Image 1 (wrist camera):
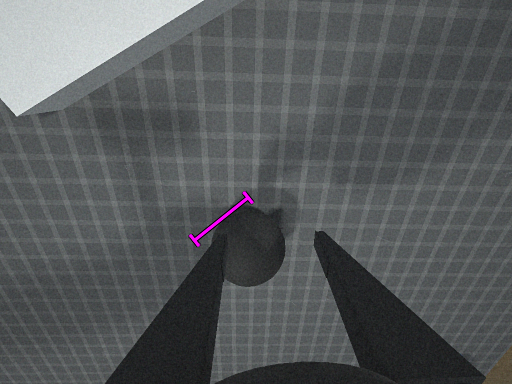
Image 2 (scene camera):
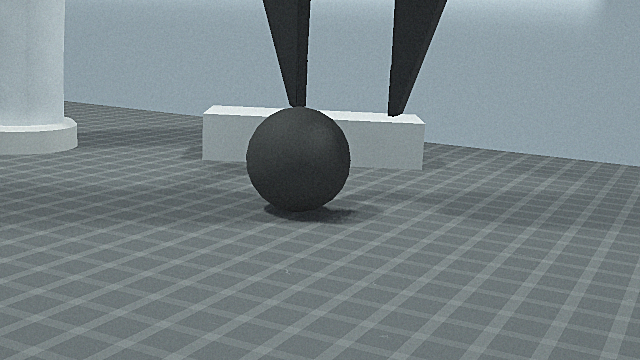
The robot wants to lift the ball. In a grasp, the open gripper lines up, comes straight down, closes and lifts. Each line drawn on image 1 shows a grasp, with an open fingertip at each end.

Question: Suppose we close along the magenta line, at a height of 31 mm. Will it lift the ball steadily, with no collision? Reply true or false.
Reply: false
